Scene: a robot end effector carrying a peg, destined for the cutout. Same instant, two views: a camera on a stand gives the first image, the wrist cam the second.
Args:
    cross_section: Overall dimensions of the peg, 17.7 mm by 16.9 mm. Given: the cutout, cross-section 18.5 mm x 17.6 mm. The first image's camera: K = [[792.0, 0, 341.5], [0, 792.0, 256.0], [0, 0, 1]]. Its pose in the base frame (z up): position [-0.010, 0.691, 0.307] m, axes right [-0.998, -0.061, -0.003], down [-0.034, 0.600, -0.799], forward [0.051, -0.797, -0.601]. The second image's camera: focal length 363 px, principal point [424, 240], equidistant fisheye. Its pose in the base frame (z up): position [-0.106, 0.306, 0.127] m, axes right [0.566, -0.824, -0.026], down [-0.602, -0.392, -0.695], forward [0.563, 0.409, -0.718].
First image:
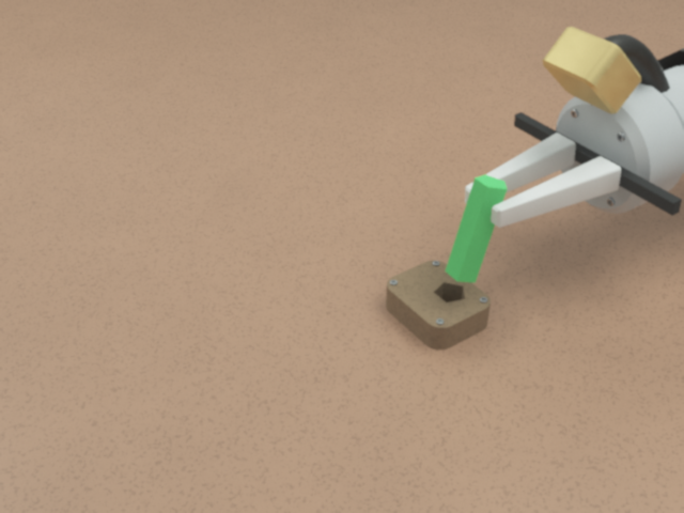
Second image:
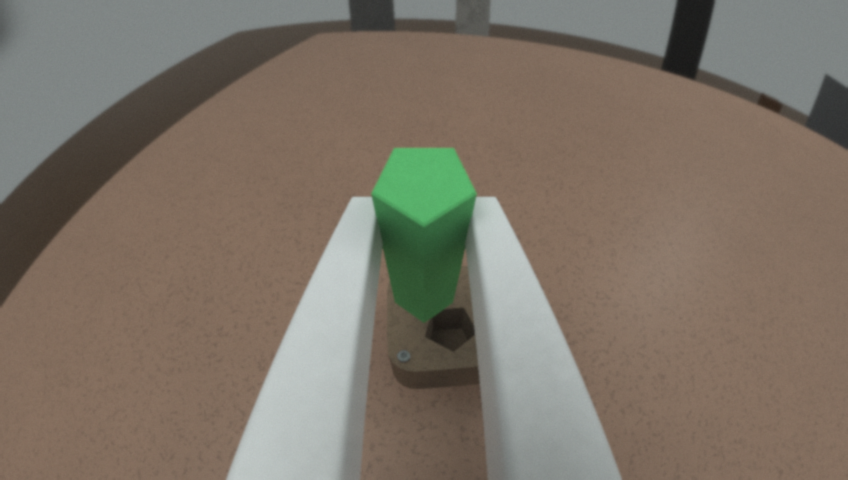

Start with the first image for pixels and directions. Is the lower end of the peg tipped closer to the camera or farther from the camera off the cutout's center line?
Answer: Closer
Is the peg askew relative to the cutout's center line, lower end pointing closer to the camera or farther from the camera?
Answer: Closer
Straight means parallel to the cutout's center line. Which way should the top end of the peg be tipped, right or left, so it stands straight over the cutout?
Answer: It should be tipped left.
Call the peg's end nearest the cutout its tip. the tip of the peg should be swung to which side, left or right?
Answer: right
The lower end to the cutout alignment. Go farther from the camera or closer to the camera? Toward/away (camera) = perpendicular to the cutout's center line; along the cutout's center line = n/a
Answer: Farther
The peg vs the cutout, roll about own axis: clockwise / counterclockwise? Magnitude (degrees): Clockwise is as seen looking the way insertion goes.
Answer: 4° clockwise
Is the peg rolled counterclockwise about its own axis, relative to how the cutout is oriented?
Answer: No
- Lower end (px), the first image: [461, 275]
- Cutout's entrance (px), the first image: [450, 292]
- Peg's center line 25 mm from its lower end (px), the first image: [474, 235]
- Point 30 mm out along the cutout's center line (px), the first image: [454, 250]
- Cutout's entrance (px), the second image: [450, 327]
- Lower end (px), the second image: [423, 294]
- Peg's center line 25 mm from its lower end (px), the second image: [423, 259]
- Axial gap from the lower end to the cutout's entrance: 18.7 mm
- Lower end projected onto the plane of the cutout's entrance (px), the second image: [425, 325]
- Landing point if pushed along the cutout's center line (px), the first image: [458, 301]
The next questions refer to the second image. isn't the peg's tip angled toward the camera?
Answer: no
